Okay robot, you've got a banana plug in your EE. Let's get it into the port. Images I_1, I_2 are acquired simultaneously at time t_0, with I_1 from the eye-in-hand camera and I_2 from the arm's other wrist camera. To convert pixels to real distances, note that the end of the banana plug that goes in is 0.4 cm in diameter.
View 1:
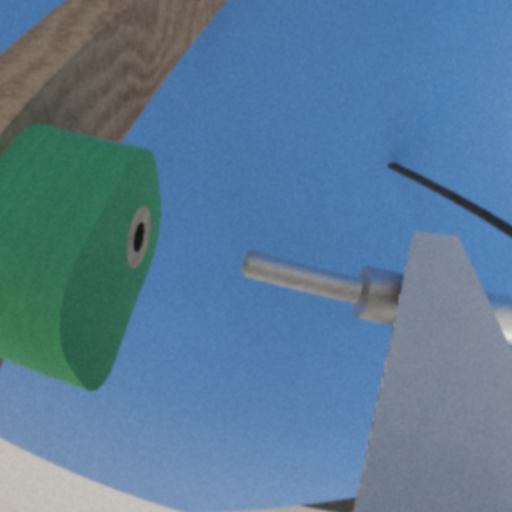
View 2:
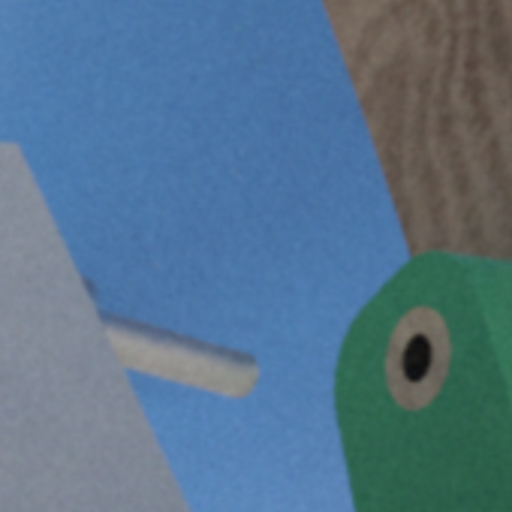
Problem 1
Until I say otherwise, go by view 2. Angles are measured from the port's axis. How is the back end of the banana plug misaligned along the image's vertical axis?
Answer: Tilted up

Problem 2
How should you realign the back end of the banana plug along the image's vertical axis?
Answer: Tilt it down

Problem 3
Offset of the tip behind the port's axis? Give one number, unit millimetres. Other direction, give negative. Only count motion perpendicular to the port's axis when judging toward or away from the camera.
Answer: 1.1

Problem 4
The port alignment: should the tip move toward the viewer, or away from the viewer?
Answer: Toward

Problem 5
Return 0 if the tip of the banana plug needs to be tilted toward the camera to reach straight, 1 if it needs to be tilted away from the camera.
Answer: 0

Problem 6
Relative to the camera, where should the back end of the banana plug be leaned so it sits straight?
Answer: Away from the camera

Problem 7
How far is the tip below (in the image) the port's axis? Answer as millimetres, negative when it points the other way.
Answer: 3.1
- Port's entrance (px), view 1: (138, 237)
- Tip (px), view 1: (243, 261)
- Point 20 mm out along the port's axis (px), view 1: (263, 265)
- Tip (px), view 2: (248, 377)
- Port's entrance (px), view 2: (417, 358)
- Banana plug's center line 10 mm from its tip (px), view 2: (154, 350)
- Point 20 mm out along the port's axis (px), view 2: (233, 340)
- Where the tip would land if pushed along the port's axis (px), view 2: (406, 389)
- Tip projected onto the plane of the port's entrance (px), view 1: (131, 235)
